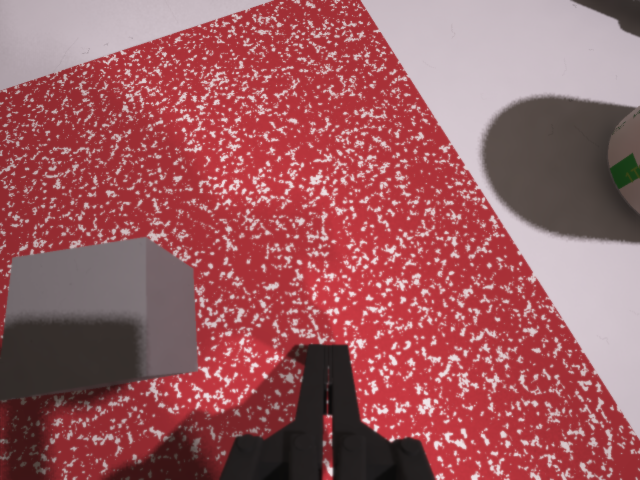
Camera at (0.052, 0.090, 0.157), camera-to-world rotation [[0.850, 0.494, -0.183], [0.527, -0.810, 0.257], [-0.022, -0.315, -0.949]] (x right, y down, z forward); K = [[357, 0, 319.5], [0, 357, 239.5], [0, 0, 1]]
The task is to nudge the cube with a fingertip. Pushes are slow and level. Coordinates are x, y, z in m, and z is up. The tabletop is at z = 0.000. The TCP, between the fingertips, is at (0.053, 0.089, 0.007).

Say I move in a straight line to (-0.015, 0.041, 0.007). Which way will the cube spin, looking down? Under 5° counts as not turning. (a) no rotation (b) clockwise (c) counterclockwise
b

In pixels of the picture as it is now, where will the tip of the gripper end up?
(120, 372)

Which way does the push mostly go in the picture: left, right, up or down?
left

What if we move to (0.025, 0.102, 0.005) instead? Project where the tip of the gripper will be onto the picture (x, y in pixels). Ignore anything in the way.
(289, 296)
